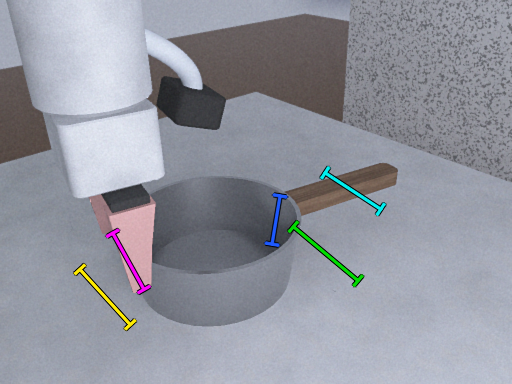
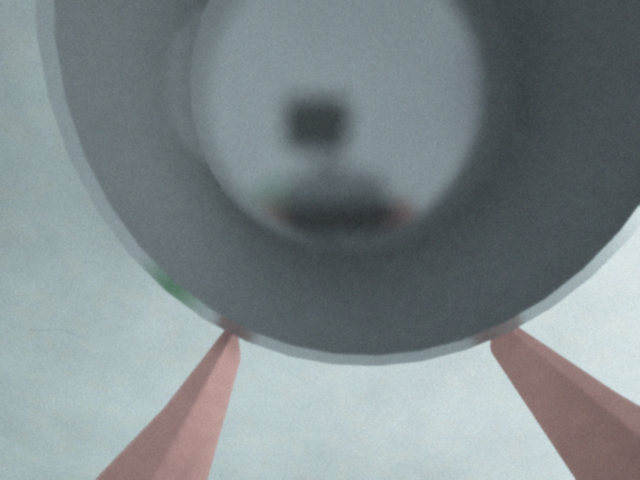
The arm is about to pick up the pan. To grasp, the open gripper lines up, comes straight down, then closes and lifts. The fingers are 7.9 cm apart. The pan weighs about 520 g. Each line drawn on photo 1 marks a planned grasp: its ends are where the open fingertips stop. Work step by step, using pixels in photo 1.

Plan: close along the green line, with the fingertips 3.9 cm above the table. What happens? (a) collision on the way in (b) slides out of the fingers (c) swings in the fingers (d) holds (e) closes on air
Open fingertips: (293, 226) and (358, 280)
Way in: a finger hits the pan at (296, 207).
Answer: a
